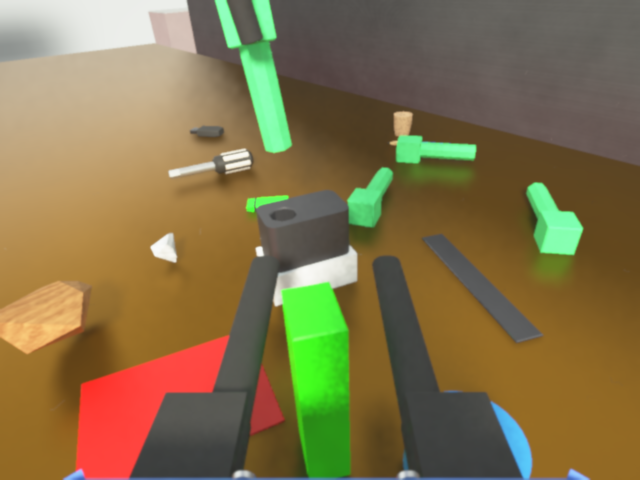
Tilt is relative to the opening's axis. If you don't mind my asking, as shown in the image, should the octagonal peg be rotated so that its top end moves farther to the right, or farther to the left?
Its top end should move 7° farther to the right.
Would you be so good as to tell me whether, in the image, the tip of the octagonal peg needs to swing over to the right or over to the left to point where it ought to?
It needs to swing 7° over to the left.
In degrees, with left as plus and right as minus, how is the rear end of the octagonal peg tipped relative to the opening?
+7°
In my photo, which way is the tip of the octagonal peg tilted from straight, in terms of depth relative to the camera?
Away from the camera
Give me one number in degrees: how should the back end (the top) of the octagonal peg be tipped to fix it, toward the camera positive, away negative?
-5°
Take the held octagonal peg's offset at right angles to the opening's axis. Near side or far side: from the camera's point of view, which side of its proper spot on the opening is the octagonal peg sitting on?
Far side
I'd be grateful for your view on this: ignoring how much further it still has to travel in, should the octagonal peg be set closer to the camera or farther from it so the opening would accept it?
closer
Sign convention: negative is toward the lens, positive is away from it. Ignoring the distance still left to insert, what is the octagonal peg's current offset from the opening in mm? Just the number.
3.7
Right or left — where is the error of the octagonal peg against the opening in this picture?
Right
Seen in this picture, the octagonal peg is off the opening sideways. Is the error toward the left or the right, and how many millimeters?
Toward the right, 1.5 mm
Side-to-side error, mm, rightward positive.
1.5 mm
